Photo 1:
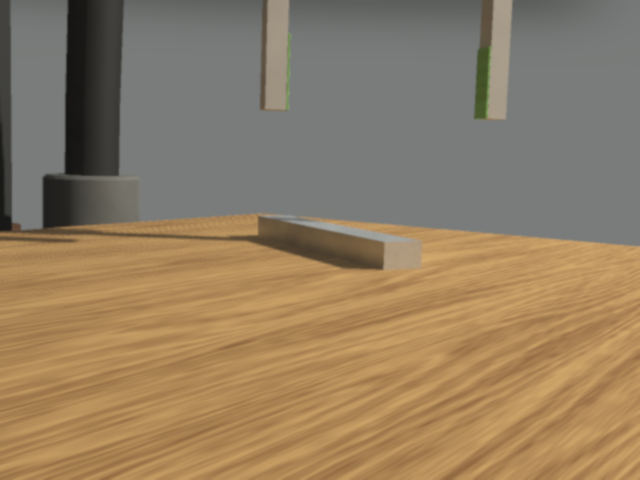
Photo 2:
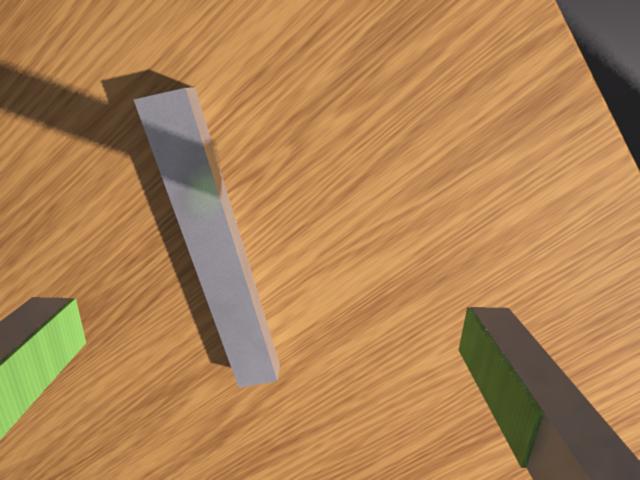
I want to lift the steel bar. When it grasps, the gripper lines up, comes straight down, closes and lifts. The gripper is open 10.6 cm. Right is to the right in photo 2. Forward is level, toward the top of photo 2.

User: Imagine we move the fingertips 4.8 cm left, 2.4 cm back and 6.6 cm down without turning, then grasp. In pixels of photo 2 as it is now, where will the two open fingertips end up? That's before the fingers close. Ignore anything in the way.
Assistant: [68, 284] and [300, 289]

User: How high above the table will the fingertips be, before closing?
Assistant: 0.4 cm

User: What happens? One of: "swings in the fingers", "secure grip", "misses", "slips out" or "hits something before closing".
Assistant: secure grip

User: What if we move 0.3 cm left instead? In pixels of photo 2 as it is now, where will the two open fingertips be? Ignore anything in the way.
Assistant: [69, 320] and [450, 329]

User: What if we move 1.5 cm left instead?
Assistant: [28, 321] and [410, 329]

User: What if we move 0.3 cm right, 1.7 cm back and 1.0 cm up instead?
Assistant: [84, 395] and [476, 402]

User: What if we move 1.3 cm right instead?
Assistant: [130, 320] and [509, 328]

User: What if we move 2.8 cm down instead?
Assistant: [127, 273] and [434, 280]
